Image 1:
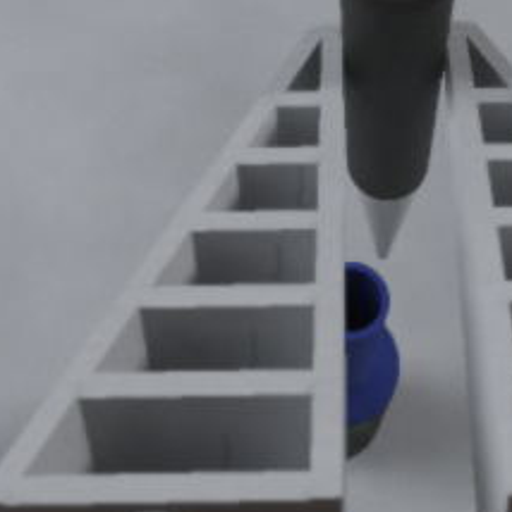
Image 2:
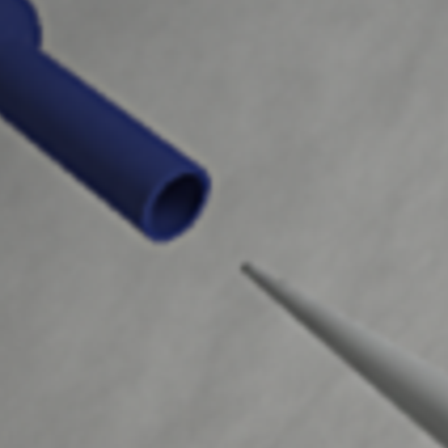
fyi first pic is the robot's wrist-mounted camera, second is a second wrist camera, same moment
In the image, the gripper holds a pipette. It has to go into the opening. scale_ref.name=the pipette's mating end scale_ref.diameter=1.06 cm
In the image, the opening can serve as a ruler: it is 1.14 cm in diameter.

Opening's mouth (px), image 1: [350, 300]
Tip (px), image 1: [382, 253]
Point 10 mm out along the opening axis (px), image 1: [352, 287]
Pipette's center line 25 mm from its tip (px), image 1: [384, 216]
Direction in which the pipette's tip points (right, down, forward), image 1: [0.01, 0.41, 0.91]
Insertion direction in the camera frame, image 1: [-0.04, 0.43, 0.90]
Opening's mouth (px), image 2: [177, 204]
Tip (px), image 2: [245, 266]
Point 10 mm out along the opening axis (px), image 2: [215, 234]
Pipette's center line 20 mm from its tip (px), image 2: [331, 327]
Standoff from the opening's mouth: 13.7 mm
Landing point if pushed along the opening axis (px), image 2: [193, 225]
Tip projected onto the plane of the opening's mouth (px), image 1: [378, 272]
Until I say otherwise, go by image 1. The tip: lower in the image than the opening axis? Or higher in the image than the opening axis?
Higher
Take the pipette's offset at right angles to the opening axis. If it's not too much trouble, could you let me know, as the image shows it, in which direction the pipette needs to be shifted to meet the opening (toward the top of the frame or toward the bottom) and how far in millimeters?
Toward the bottom of the frame, 5.1 mm
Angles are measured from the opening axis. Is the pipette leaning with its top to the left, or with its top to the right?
Top to the left
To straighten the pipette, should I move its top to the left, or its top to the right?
Top to the right
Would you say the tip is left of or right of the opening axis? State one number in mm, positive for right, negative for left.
5.0
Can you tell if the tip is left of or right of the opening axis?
Right
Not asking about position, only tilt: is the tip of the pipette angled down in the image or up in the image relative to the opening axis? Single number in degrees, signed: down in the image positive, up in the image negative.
-1
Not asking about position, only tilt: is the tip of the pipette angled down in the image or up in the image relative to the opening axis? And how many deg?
1° up
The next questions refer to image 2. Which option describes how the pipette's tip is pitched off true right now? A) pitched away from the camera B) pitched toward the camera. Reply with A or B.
A
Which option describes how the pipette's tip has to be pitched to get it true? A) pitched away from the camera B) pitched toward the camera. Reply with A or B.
B
